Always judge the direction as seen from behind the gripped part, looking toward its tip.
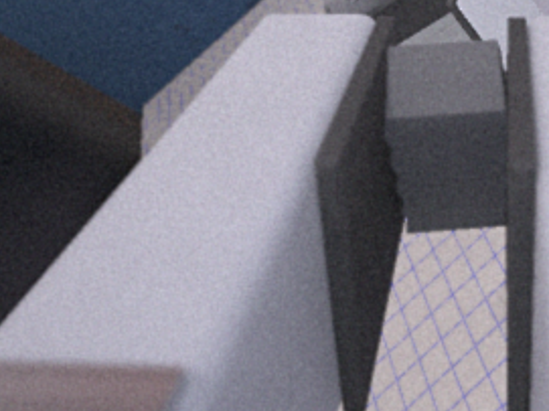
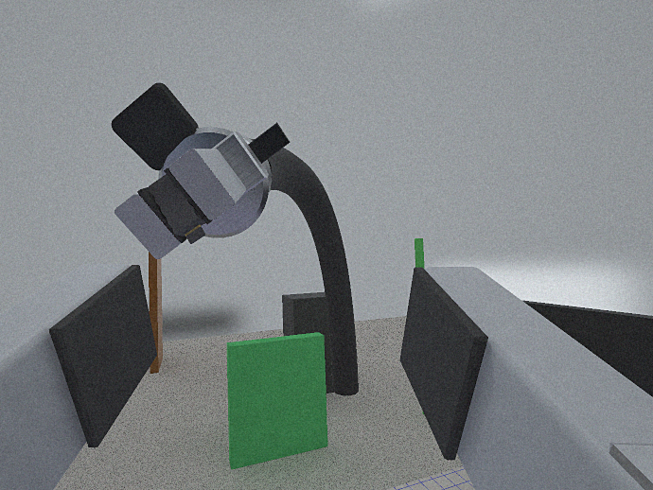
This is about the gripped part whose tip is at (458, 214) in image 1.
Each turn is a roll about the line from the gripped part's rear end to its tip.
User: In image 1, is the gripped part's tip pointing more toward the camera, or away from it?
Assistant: away
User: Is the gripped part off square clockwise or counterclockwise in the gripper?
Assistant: counterclockwise
